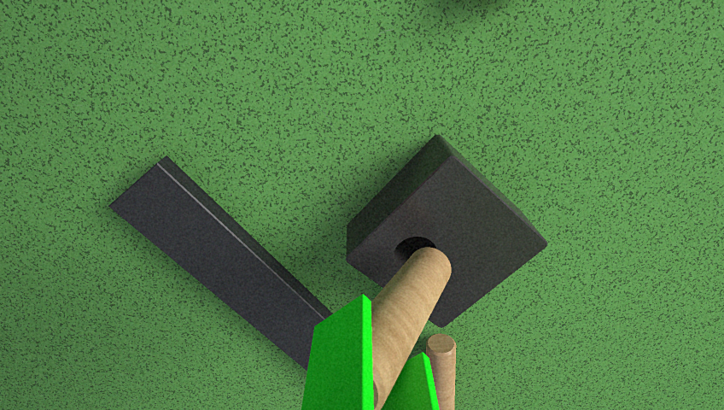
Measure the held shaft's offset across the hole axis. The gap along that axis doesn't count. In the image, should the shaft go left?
Yes
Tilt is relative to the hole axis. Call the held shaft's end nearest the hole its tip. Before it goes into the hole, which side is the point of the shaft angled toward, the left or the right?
It's angled toward the right.
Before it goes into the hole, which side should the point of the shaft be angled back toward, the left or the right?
It should be angled back toward the left.
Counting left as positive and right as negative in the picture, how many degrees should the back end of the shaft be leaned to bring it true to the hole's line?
-20°
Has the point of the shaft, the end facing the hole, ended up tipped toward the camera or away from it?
Away from it
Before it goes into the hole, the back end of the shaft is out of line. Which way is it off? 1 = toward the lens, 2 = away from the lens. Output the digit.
1
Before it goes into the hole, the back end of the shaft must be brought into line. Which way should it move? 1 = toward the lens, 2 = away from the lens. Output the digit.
2
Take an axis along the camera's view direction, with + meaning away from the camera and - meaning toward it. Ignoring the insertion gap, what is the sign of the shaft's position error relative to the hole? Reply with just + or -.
-
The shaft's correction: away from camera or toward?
Away from the camera.
